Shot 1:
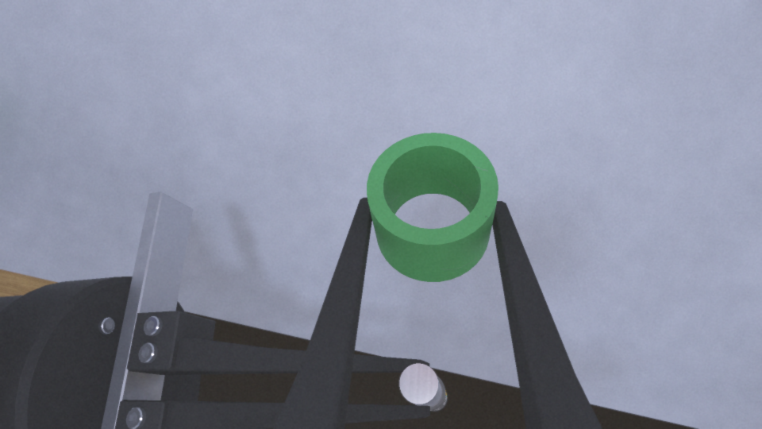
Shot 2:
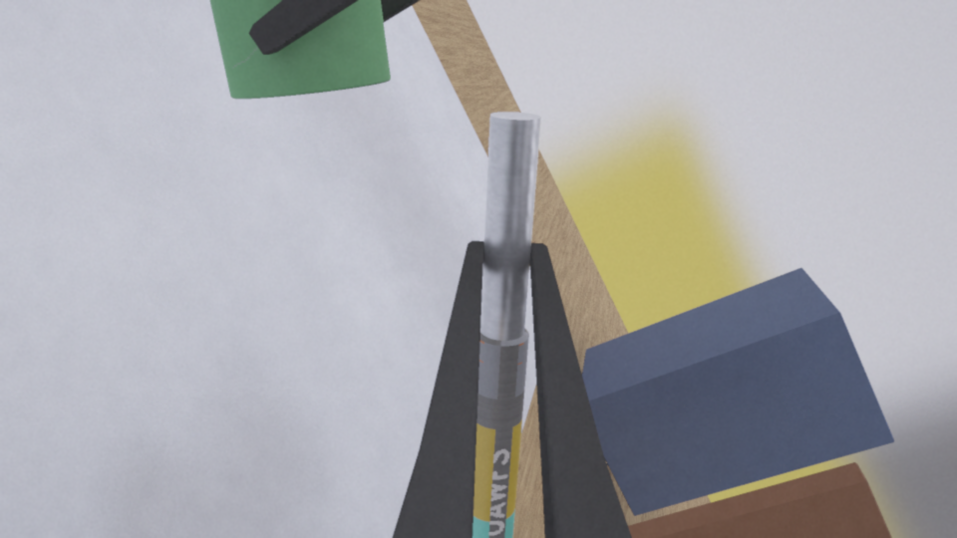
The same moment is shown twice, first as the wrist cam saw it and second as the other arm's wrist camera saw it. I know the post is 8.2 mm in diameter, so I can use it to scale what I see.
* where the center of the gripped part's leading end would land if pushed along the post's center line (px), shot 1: (432, 232)
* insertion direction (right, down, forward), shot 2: [-0.04, 0.93, 0.37]
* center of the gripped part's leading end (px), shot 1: (432, 229)
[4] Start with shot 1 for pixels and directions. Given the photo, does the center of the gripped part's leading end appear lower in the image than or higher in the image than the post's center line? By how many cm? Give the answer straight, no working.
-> higher, 3.36 cm
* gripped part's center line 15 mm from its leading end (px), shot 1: (431, 196)
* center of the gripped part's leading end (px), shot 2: (312, 88)
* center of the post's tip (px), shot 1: (418, 383)
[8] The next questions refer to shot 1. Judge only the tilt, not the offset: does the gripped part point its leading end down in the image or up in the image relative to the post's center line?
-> down
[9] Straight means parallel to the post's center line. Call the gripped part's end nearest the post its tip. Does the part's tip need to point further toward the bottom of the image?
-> No
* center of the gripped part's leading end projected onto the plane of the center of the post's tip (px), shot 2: (313, 103)
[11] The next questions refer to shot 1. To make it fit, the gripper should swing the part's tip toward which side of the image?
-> Right
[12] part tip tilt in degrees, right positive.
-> -2
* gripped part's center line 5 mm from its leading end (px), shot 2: (307, 57)
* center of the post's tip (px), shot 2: (515, 115)
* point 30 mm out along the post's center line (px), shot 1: (407, 373)
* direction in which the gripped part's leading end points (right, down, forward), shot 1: [0.09, 0.48, 0.87]
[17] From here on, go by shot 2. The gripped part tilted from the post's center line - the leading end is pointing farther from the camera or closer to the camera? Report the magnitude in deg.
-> closer, 3 deg
